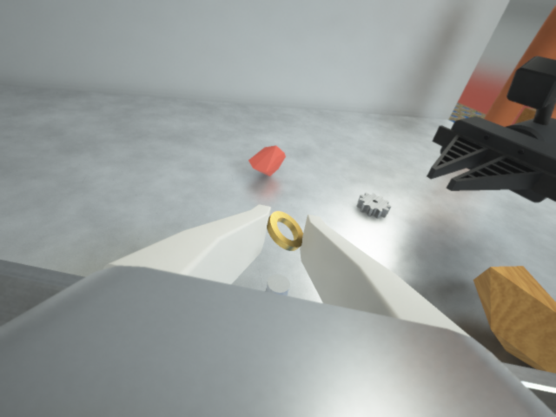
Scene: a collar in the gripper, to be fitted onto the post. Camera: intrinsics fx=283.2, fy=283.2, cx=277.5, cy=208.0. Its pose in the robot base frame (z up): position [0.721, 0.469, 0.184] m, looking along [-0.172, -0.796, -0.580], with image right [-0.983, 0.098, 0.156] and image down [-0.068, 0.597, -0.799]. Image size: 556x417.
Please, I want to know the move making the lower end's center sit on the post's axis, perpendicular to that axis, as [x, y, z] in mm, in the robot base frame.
[-1.2, 12.3, 0.0]
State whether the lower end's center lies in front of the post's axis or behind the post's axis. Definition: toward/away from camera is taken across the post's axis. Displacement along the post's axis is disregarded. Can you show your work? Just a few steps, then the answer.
Lower end at (283, 232), post at (278, 283)
Gap along the axis ≈ 32.0 mm
Pushed straight on, it lands at (275, 268)
Its miss has a component of 13.5 px away from the viewer
Scale that way ≈ 1.17 px/mm
Offset = 13.5 / 1.17 = 11.5 mm
So: Behind
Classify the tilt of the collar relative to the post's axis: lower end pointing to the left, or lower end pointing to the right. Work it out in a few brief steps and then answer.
Lower end at (283, 232)
10 mm back along its center line: (293, 223)
If it were straight, that would be at (286, 220)
The difference has a component of 8.2 px to the right
At about 1.7 px/mm, that's 8.2 / 1.7 = 4.8 mm
Its rear end leans asin(4.8 / 10) = 29° that way, so its lower end points to the left
So: Left
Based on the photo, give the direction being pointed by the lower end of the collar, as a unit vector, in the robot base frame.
[0.47, -0.12, -0.88]
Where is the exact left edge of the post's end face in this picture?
(267, 280)
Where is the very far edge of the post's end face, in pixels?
(280, 274)
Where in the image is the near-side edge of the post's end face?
(276, 292)
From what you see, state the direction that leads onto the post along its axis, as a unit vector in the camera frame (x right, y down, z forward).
[-0.16, 0.80, 0.58]
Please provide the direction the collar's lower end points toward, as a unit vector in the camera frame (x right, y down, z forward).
[-0.61, 0.60, 0.53]
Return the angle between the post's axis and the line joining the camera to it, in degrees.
40°
